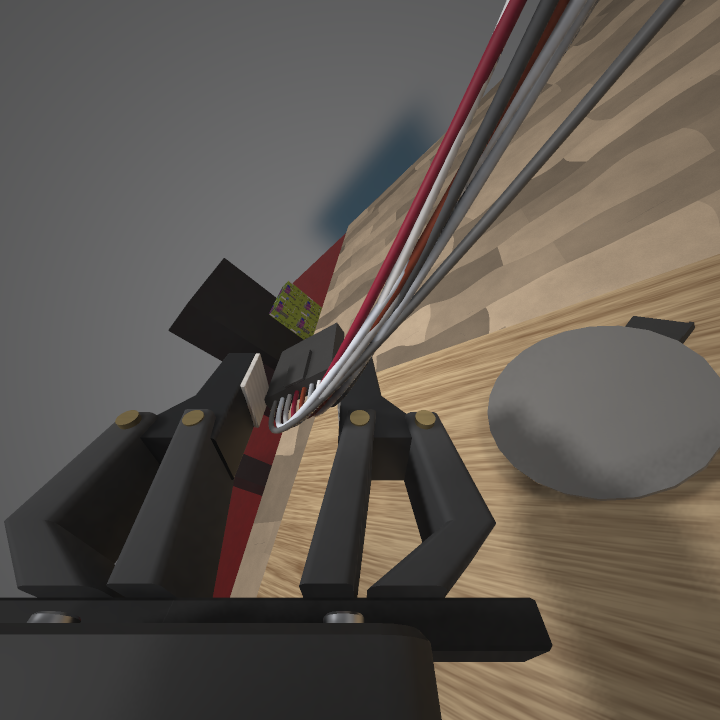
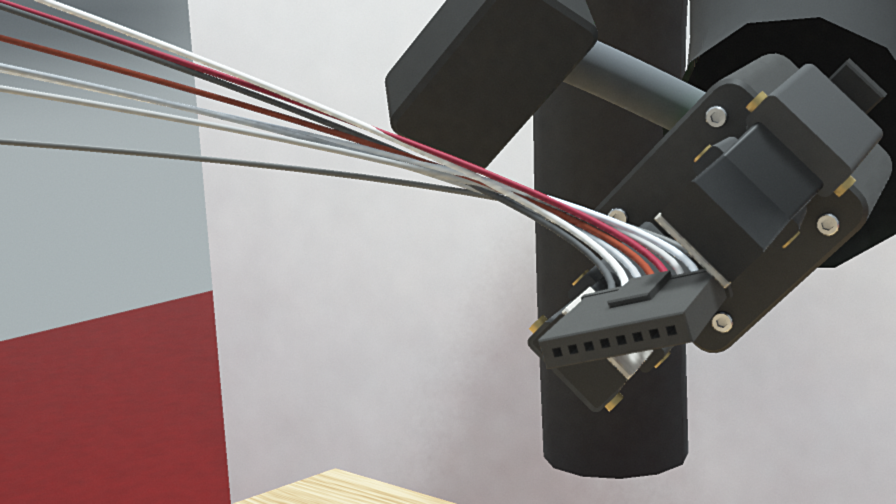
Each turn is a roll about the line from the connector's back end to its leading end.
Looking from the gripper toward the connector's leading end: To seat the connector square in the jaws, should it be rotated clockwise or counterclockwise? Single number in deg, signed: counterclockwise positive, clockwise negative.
-30.7

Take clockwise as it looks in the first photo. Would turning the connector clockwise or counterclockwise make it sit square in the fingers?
Clockwise

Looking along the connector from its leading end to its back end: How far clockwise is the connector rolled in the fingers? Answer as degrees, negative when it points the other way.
30.7
